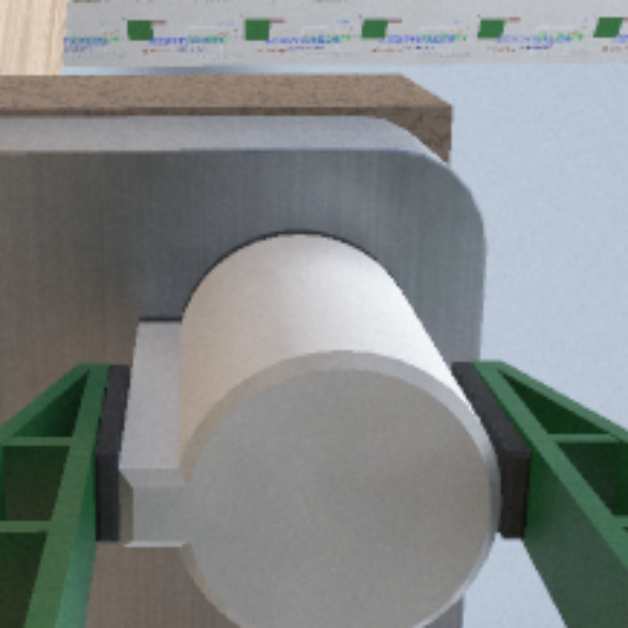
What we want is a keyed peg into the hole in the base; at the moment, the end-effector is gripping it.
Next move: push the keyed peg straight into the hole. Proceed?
Yes. It's lined up and straight, so push it straight in.
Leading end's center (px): [295, 348]
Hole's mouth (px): [295, 345]
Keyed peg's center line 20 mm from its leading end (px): [310, 405]
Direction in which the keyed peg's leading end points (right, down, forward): [0.00, -0.31, 0.95]
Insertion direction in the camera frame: [-0.01, -0.31, 0.95]
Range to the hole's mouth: 15.5 cm
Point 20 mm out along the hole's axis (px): [310, 402]
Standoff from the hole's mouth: 1.1 mm
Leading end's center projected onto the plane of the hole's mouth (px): [295, 345]
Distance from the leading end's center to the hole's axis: 0.0 mm
